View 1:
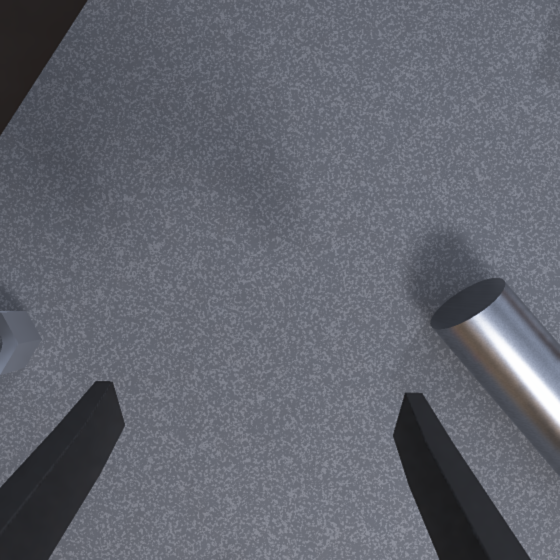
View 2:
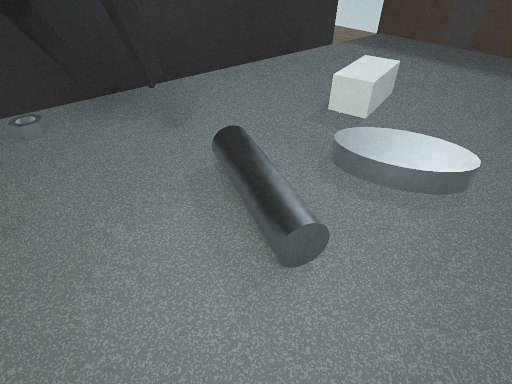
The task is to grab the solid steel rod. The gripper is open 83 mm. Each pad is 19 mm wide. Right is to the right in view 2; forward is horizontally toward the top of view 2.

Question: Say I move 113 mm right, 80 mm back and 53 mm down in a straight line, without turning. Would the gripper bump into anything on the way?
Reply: Yes.
